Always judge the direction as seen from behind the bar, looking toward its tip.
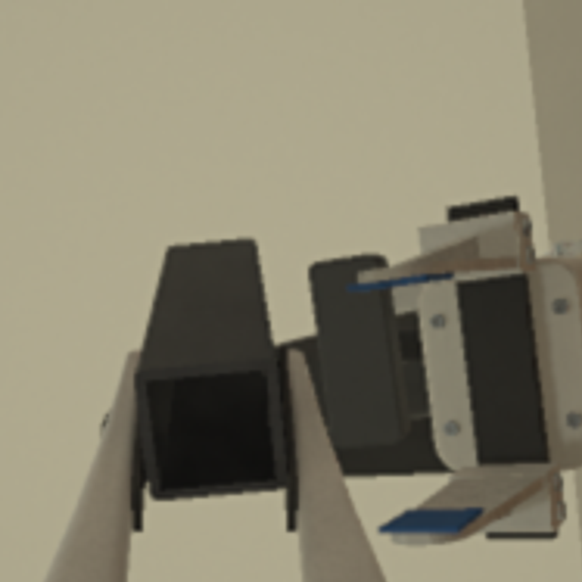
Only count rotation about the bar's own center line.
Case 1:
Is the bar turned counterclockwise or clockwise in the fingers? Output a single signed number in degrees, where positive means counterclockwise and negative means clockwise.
5.9
